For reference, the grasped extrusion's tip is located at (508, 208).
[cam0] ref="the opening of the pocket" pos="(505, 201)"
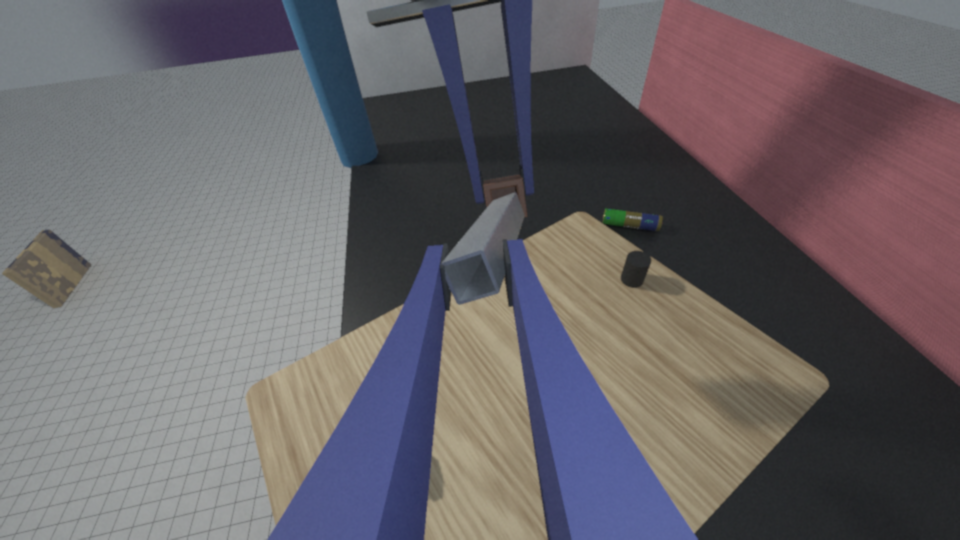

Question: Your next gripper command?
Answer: Tilt the grasped extrusion's back end 10 degrees right, pivoting on its tip. Roll it 12 degrees clockwise, as seen from its back end. Then guide it straight in.
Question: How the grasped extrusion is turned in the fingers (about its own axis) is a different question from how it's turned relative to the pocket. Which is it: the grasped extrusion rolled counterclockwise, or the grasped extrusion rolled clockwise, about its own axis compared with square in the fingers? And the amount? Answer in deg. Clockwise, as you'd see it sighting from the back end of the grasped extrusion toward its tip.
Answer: Counterclockwise, 18 degrees
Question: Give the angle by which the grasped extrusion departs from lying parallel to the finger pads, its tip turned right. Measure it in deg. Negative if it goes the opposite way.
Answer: 11
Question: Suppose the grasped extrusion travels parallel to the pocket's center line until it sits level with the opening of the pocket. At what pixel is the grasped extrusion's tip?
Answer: (505, 201)
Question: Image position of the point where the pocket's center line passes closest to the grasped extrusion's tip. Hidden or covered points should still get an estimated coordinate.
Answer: (508, 208)
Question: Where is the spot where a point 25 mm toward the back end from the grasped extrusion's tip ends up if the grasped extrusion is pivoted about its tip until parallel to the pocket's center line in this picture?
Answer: (511, 218)
